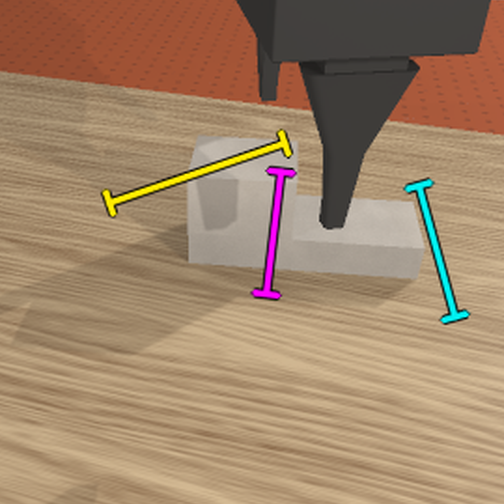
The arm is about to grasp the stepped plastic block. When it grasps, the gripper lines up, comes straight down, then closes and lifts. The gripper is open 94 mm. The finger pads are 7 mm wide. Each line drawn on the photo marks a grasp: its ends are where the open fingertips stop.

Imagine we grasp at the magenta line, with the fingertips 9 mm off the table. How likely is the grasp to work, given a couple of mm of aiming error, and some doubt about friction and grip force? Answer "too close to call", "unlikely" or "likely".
likely
